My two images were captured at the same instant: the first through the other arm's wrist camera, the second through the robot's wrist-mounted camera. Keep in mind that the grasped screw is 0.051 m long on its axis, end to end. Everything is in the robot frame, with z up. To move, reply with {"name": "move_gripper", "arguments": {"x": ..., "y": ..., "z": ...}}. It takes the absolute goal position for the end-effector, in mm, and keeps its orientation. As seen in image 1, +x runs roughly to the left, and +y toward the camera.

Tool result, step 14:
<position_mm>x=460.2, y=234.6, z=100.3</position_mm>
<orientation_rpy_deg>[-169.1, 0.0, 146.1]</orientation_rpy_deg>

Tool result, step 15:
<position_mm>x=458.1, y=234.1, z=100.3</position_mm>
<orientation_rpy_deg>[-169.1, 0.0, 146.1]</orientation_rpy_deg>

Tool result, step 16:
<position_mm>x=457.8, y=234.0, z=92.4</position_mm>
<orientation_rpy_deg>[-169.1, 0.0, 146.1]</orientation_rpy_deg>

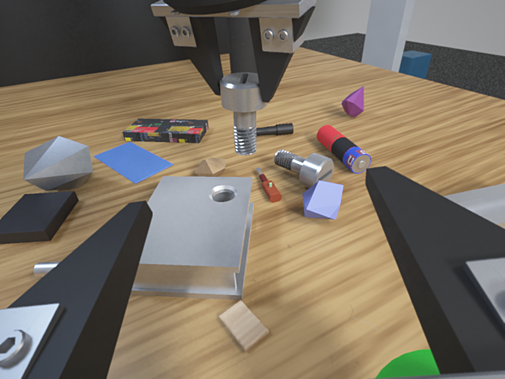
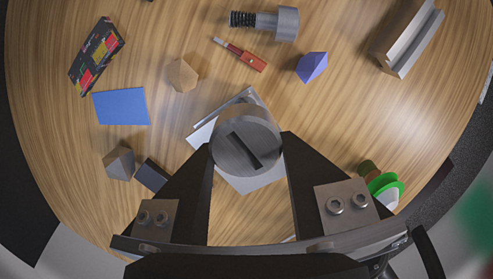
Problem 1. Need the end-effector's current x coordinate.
457.8
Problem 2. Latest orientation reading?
[-169.1, 0.0, 146.1]
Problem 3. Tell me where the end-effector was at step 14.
x=460.2, y=234.6, z=100.3
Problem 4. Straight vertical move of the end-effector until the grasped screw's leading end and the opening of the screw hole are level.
{"name": "move_gripper", "arguments": {"x": 457.8, "y": 234.0, "z": 69.3}}
